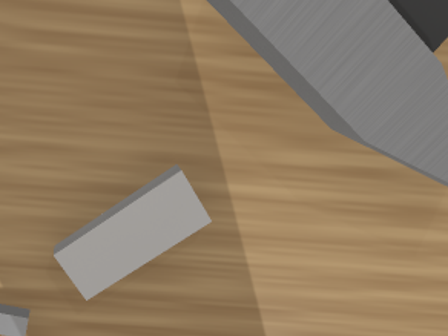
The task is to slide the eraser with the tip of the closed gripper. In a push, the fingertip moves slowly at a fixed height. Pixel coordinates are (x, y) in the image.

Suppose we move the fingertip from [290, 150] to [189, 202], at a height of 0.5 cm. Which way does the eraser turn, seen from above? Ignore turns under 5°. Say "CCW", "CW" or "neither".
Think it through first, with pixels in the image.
In the image, it goes mostly left.
The center of mass is at [130, 233].
The push's line passes through the center of mass.
Pushing left, through the center of mass, slides it with almost no turn.
Answer: neither
